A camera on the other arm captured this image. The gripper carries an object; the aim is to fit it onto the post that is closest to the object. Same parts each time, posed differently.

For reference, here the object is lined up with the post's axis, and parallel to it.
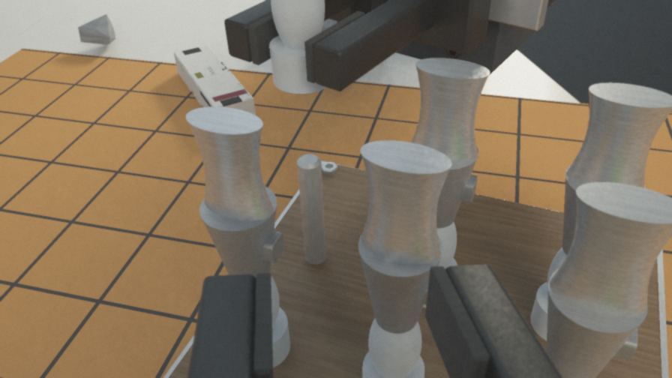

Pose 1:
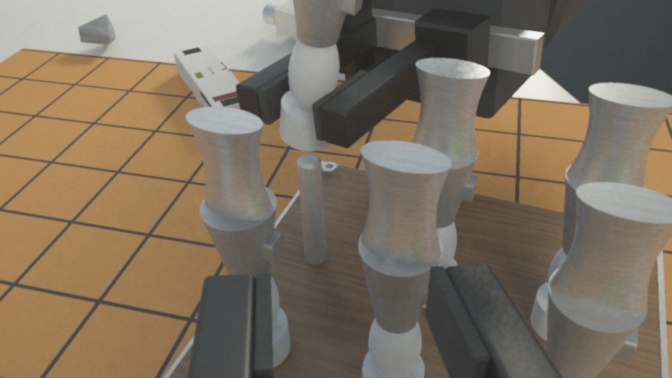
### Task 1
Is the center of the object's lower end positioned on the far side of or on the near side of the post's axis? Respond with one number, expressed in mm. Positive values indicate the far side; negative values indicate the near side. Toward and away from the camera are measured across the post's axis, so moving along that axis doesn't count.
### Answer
-0.1

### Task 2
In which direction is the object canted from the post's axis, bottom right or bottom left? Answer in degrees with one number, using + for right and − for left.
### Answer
-7.7

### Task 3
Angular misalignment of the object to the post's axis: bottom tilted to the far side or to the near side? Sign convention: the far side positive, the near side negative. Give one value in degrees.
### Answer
6.3

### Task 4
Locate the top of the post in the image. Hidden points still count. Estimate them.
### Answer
(308, 159)

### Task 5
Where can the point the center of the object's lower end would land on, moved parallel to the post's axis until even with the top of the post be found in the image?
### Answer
(309, 159)

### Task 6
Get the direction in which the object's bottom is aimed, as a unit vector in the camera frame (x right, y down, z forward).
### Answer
[-0.12, 0.72, 0.69]

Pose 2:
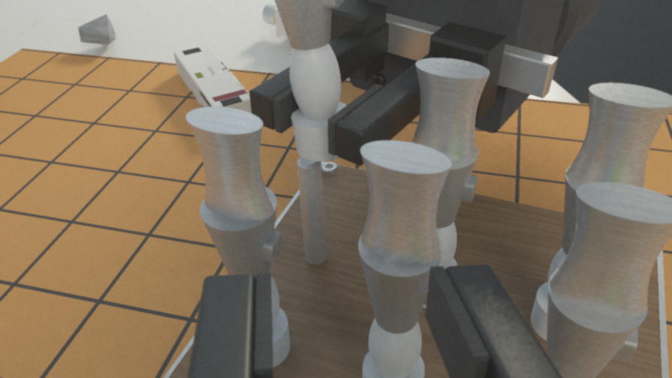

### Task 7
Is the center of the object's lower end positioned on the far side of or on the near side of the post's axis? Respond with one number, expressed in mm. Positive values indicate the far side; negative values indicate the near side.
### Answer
-4.5

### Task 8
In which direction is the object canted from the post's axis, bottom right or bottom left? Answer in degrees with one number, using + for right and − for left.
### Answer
4.7

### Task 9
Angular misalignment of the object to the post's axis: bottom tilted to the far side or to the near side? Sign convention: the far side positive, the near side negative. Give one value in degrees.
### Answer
-3.7

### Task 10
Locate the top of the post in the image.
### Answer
(308, 159)

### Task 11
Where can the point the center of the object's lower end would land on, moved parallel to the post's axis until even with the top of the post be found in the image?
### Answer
(326, 166)

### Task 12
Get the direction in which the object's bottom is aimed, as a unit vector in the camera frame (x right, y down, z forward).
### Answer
[0.11, 0.82, 0.57]

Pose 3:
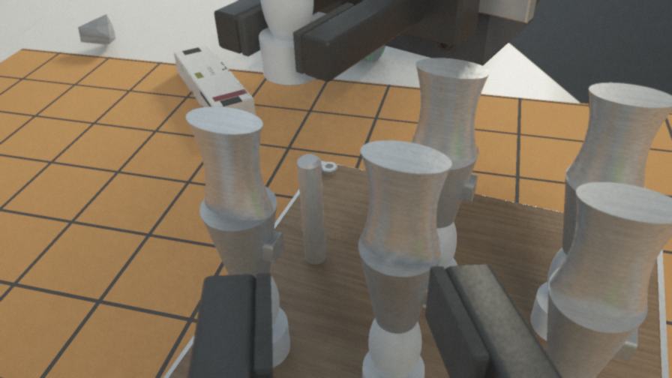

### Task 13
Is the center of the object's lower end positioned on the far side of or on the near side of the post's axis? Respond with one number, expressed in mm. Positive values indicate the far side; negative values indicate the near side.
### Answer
2.2

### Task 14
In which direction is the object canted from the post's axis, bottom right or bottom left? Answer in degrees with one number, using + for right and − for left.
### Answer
0.0

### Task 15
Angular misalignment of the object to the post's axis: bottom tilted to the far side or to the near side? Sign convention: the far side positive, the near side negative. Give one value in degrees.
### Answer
0.0

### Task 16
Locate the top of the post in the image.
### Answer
(308, 159)

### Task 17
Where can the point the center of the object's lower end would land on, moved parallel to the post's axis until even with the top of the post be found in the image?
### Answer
(299, 155)

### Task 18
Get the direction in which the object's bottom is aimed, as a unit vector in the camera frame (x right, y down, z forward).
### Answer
[0.03, 0.79, 0.62]
